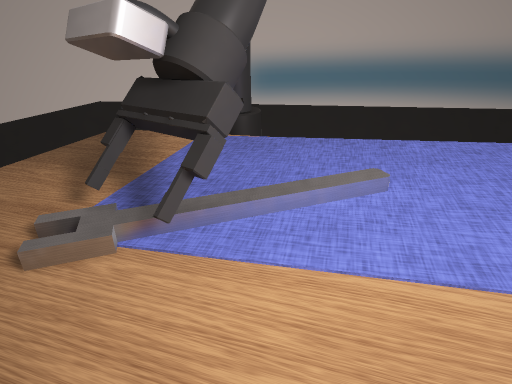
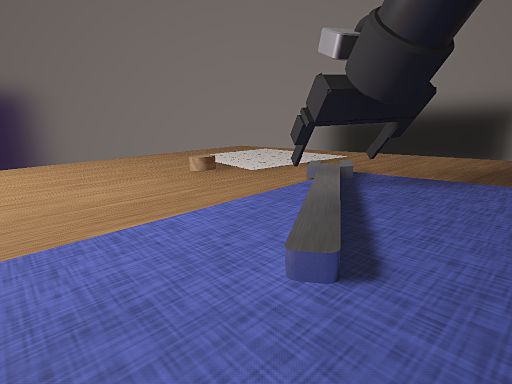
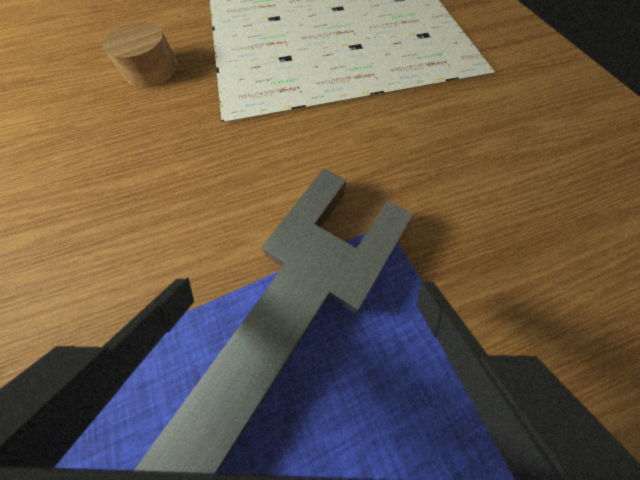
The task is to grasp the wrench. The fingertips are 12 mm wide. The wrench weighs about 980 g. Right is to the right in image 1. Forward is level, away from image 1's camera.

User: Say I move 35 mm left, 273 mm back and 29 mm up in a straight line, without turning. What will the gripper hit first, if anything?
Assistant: Nothing
